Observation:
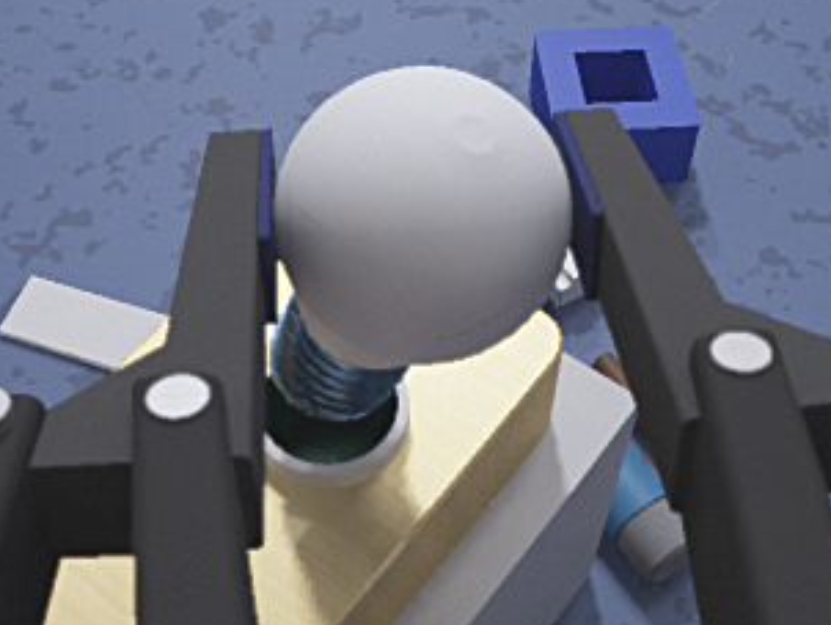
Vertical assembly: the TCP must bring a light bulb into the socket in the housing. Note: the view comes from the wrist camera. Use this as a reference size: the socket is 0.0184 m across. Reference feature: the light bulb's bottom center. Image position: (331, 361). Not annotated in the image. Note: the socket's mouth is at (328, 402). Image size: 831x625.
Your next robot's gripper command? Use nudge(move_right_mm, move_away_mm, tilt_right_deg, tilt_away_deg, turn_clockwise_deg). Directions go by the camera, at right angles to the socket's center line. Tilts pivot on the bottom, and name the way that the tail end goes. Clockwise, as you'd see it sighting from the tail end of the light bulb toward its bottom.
nudge(-0.9, -0.5, -17, 10, 0)
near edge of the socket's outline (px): (335, 464)
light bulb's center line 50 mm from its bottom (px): (471, 138)
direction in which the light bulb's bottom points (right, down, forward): [-0.32, 0.50, 0.80]
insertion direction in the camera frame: [-0.01, 0.64, 0.77]
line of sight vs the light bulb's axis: 28.7°
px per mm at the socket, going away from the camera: 6.5
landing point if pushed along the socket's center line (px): (334, 399)
